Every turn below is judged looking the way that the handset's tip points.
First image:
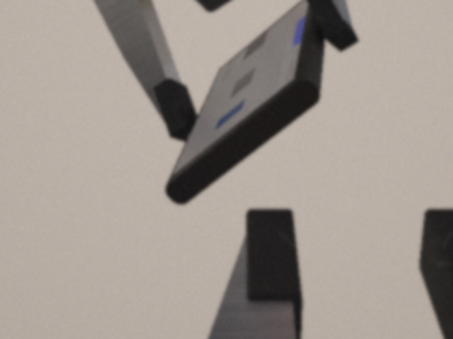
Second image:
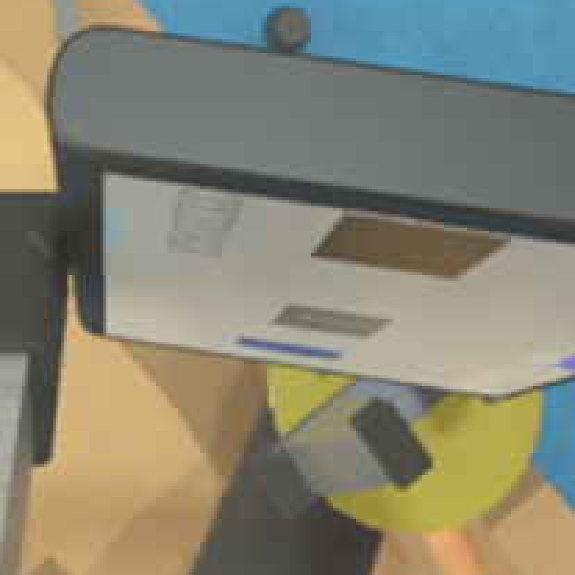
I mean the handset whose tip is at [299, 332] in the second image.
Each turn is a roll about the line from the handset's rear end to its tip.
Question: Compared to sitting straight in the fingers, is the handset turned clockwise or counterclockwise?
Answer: Clockwise
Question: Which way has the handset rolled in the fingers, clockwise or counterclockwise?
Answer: Clockwise
